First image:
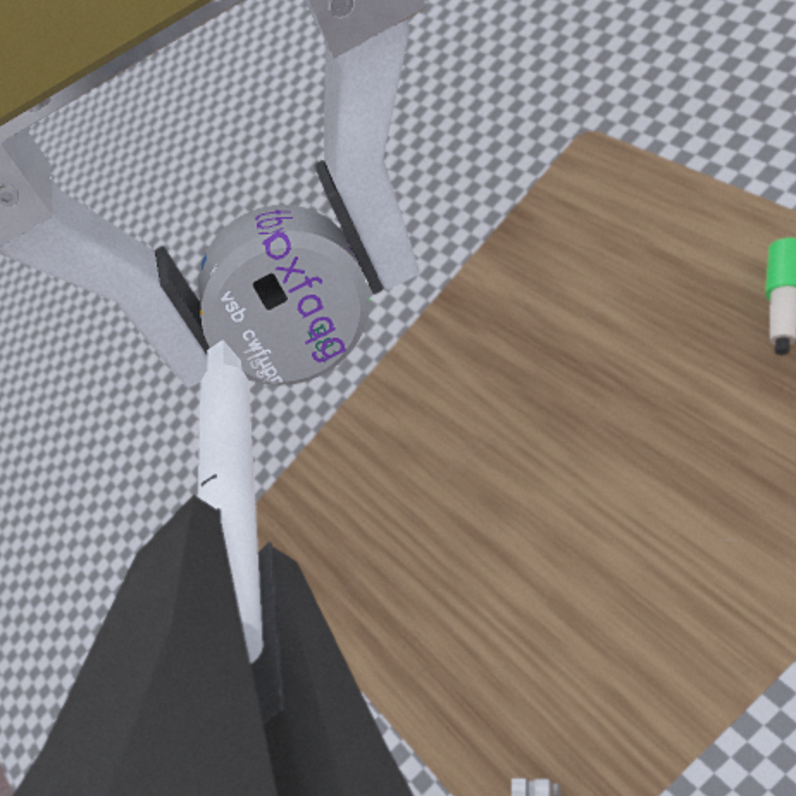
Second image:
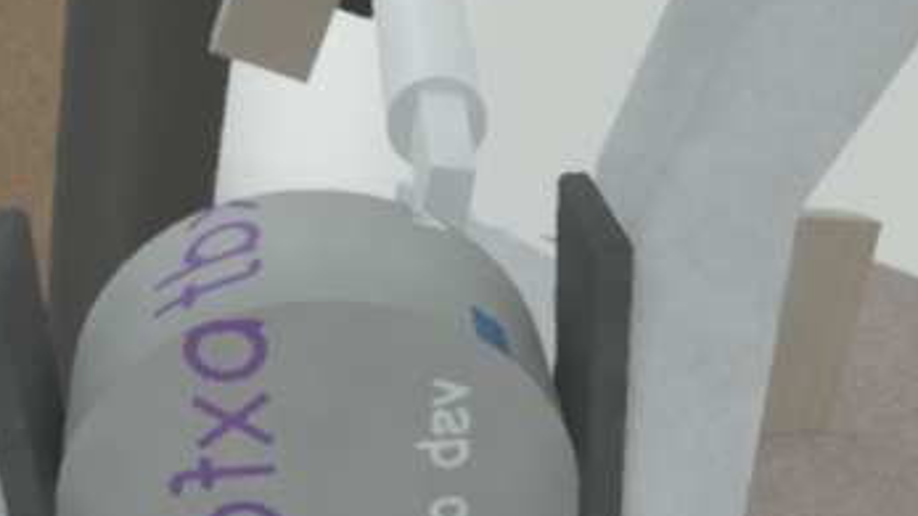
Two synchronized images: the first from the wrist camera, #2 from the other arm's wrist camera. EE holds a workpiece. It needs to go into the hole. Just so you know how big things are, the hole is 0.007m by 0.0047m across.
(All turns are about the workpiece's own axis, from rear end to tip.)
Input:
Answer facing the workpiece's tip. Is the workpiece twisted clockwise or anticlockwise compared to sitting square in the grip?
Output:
anticlockwise
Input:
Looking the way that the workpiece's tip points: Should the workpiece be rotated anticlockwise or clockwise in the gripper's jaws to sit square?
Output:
anticlockwise
